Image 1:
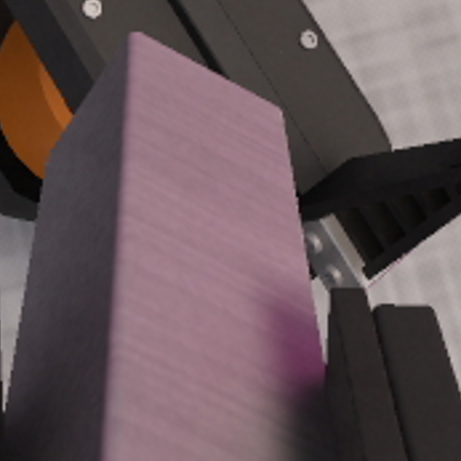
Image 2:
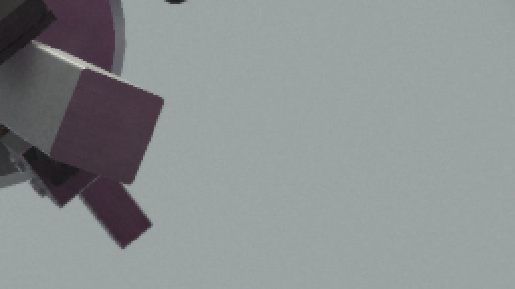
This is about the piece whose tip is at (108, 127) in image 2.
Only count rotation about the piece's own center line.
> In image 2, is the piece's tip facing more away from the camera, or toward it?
Toward
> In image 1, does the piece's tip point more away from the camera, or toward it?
Away
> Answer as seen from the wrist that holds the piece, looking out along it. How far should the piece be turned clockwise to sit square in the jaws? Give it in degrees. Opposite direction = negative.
-31
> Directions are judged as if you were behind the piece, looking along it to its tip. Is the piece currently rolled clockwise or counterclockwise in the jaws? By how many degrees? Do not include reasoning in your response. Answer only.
31 degrees clockwise
